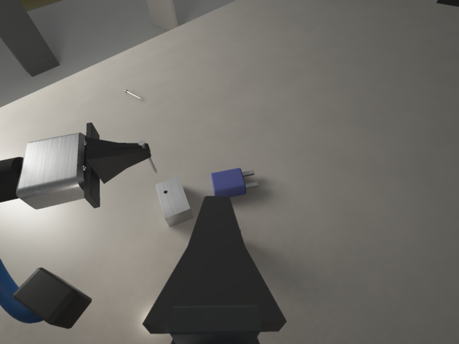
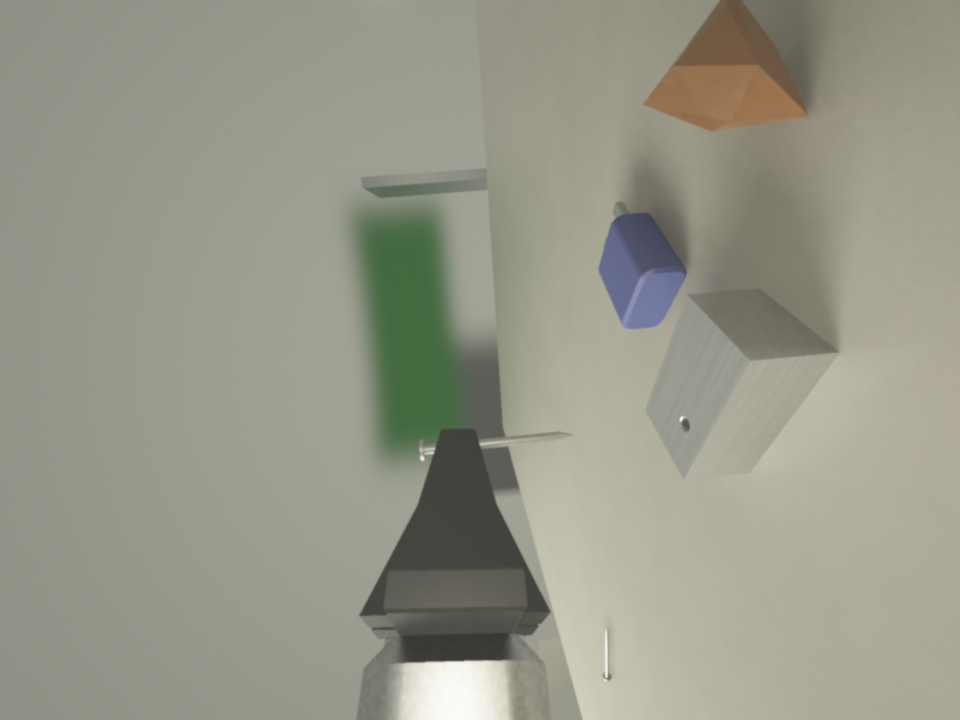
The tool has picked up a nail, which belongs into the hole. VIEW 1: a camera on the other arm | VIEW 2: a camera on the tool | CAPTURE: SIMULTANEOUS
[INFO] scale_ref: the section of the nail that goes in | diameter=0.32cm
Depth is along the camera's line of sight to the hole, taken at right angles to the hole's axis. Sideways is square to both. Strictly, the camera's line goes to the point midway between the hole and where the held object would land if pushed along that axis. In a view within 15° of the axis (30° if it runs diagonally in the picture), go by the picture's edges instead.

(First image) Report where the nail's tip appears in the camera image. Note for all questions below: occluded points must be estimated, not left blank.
[156, 173]

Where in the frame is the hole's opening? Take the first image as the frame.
[165, 191]

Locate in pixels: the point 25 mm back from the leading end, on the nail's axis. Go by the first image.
[150, 160]

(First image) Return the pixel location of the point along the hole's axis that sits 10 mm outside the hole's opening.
[163, 187]

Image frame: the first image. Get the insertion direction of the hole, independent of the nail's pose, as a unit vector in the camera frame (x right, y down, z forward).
[0.07, 0.62, 0.78]

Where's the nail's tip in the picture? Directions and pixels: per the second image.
[572, 434]

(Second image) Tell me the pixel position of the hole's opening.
[684, 424]

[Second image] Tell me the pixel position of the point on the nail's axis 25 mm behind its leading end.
[501, 442]

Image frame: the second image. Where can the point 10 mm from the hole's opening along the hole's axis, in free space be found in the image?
[657, 427]

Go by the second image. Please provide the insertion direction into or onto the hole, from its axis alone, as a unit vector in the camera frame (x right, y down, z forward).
[1.00, -0.09, 0.04]

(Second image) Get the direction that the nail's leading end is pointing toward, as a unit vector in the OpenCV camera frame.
[1.00, -0.09, 0.03]

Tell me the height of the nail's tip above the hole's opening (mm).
40.5

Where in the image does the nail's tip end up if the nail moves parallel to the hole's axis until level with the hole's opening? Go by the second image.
[685, 423]

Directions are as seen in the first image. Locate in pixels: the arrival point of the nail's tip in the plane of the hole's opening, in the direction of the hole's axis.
[165, 192]

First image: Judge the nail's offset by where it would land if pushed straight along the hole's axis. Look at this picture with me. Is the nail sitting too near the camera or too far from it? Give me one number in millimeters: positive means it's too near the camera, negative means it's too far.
+0.7 mm
